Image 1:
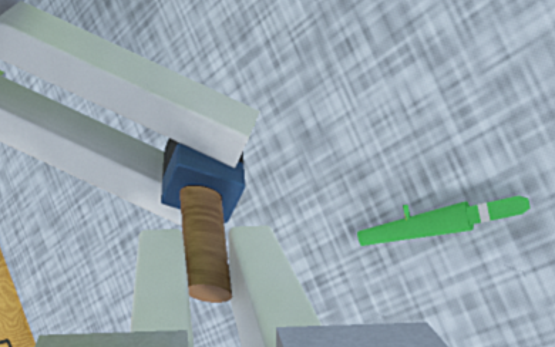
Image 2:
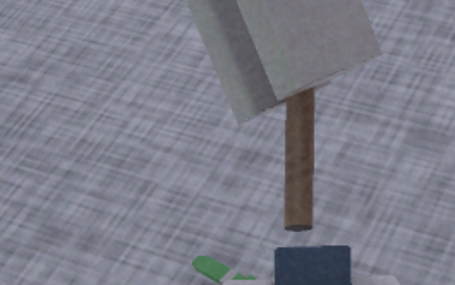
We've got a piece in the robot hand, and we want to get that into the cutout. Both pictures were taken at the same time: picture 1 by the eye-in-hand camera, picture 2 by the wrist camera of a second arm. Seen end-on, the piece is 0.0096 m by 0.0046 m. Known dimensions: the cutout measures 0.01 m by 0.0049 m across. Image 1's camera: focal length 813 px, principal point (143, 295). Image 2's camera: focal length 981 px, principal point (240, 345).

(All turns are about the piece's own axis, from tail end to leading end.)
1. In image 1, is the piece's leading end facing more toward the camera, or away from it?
Away
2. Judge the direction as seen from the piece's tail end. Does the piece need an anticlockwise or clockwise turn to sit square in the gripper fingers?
Anticlockwise
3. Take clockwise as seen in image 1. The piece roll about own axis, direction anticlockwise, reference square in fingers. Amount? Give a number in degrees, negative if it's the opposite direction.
-17.4
